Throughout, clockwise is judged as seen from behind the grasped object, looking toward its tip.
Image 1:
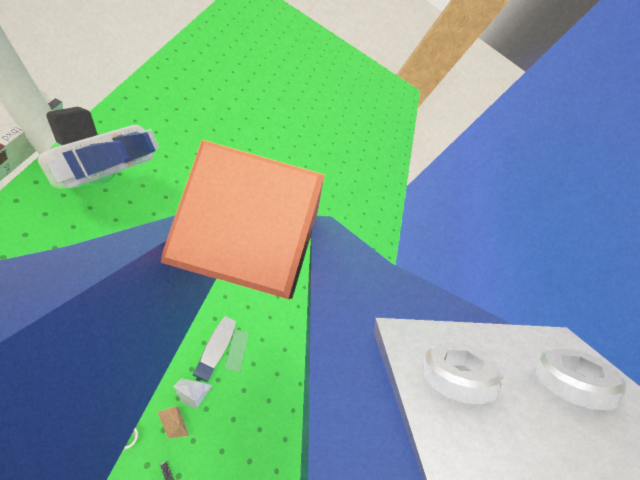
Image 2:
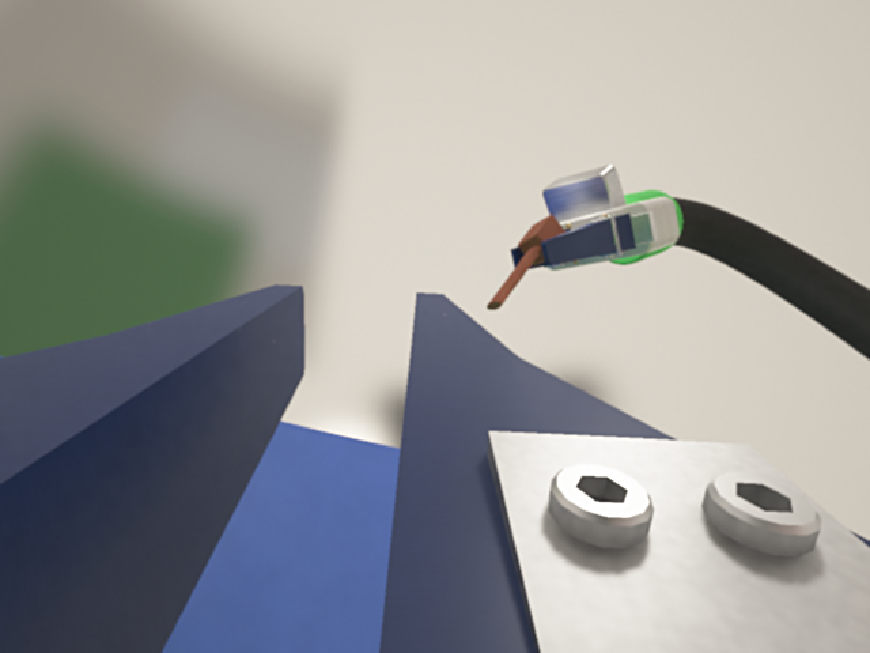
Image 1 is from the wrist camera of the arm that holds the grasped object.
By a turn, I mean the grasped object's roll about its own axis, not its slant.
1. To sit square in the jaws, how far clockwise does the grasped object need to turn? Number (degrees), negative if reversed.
-13
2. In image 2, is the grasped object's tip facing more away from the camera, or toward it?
Toward
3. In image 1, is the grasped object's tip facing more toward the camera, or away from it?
Away
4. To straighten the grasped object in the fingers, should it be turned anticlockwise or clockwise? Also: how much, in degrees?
Anticlockwise, 13 degrees
